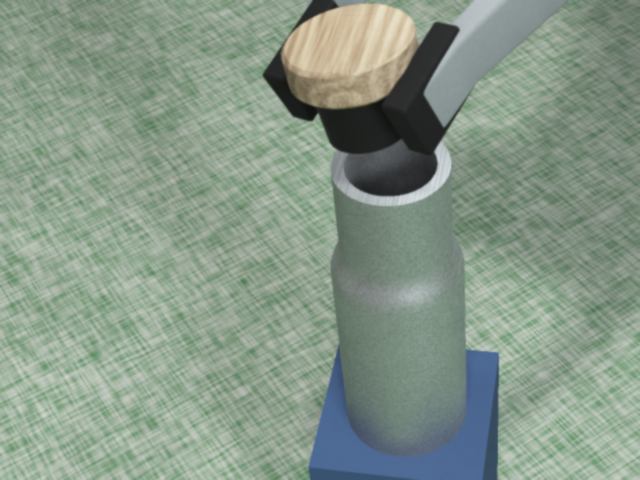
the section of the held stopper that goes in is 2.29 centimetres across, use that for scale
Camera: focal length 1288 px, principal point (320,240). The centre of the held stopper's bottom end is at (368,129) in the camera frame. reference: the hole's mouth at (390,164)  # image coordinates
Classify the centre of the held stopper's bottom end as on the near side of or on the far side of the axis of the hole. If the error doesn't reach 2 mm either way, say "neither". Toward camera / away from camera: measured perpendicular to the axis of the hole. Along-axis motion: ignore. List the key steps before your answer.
Leading end at (368,129), hole at (390,164)
Gap along the axis ≈ 11.0 mm
Pushed straight in, it lands at (371,162)
Its miss has a component of 3.4 px to the far side
Scale that way ≈ 2.61 px/mm
Offset = 3.4 / 2.61 = 1.3 mm
Answer: neither

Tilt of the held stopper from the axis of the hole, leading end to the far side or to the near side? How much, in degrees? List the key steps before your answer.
Leading end at (368,129)
20 mm back along its center line: (352,60)
If it were straight, that would be at (363,63)
The difference has a component of 5.1 px to the far side
At about 2.54 px/mm, that's 5.1 / 2.54 = 2.0 mm
Its upper end leans asin(2.0 / 20) = 6° that way, so its leading end points to the near side
Answer: near side, 6°

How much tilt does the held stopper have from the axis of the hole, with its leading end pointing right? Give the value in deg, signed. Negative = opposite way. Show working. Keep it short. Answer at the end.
Leading end at (368,129)
20 mm back along its center line: (352,60)
If it were straight, that would be at (363,63)
The difference has a component of 11.3 px left
At about 4.24 px/mm, that's 11.3 / 4.24 = 2.7 mm
Its upper end leans asin(2.7 / 20) = 8° that way, so its leading end points right
Answer: 8

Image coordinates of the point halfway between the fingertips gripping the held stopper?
(344,115)

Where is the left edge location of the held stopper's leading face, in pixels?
(328,136)

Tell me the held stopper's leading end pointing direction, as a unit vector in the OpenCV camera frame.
[0.22, 0.76, 0.61]

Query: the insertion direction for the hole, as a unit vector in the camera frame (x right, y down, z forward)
[0.09, 0.71, 0.70]

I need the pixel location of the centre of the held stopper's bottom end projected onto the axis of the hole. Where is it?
(388,130)
